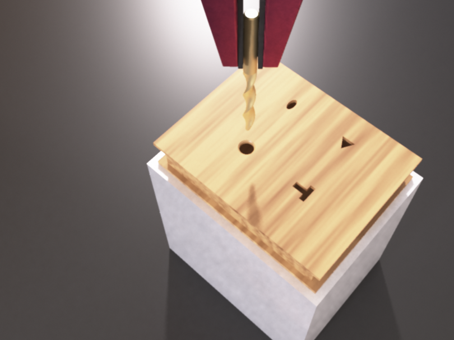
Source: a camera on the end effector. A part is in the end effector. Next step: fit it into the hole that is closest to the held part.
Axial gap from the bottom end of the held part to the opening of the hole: 11.4 mm
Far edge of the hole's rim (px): (246, 140)
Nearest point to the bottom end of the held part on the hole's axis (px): (246, 130)
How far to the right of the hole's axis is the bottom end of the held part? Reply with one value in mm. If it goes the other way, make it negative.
0.5
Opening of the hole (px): (246, 147)
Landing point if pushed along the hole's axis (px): (248, 143)
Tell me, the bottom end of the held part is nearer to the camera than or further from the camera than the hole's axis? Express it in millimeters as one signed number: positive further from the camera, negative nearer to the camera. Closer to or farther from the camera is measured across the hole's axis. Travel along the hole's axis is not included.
1.9
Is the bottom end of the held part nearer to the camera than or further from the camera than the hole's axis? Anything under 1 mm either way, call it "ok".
Further
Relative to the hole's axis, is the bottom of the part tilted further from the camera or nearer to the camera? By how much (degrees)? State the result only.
Nearer, 2°
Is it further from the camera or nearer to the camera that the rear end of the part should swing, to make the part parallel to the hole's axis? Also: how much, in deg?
Nearer, 2°
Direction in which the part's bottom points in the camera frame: [-0.02, 0.56, 0.83]
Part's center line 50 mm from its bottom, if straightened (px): (250, 26)
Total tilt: 2°
